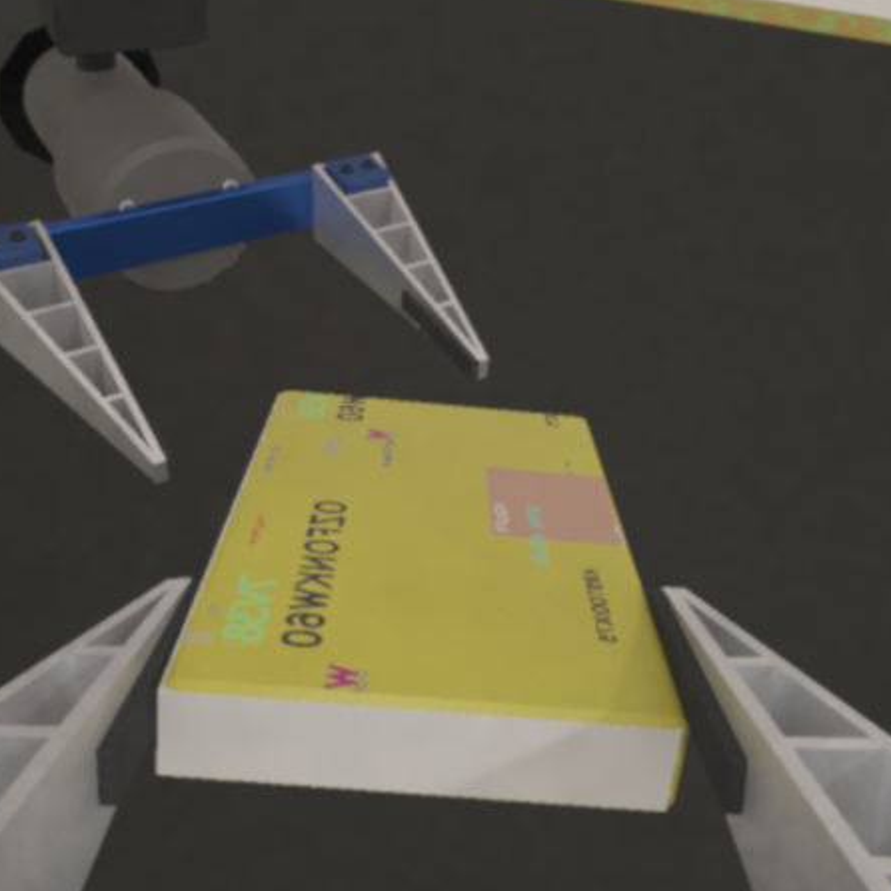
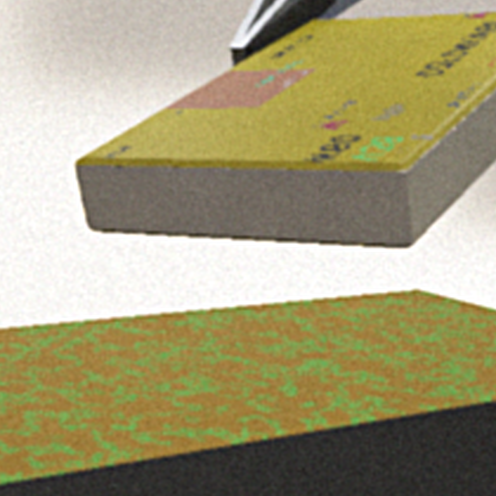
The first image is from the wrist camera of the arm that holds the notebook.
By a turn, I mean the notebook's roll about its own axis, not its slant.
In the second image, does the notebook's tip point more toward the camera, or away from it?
toward
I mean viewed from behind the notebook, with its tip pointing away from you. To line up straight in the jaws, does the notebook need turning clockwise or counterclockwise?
counterclockwise
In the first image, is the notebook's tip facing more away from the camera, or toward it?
away
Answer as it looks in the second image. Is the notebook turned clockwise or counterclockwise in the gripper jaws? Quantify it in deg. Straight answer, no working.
counterclockwise, 4°
